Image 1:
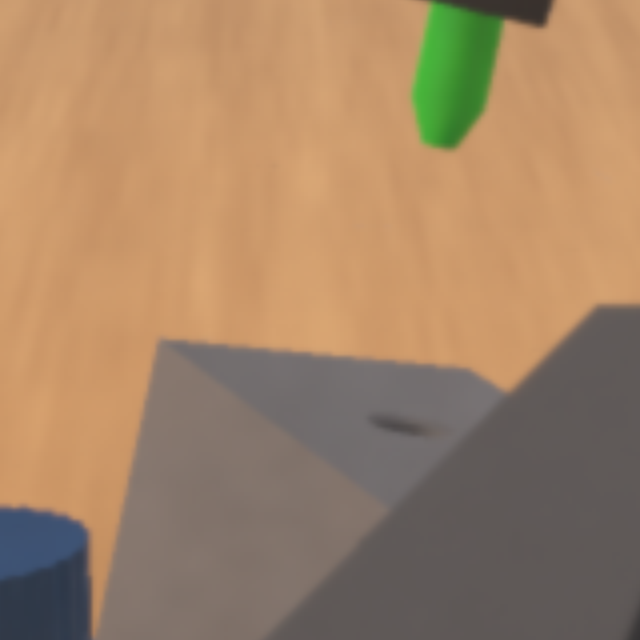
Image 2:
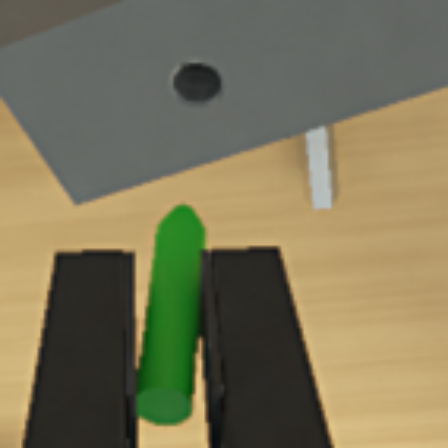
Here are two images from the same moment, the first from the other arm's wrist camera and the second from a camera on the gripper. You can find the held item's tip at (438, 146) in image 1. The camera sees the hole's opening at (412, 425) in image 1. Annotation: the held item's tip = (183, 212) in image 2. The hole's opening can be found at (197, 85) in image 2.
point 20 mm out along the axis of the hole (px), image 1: (466, 171)
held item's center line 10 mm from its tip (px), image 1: (466, 18)
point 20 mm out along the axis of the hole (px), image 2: (186, 187)
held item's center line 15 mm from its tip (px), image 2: (173, 308)
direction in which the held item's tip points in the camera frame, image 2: [0.09, -0.64, 0.76]
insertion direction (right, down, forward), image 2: [0.09, -0.65, 0.76]
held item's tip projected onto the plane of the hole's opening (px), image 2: (195, 100)
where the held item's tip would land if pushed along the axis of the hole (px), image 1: (380, 419)

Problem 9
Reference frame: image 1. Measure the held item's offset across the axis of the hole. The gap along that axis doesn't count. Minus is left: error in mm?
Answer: -2.4 mm

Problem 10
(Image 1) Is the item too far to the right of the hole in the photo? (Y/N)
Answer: N

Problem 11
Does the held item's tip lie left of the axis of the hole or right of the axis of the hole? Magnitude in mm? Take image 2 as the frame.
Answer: 0.0 mm
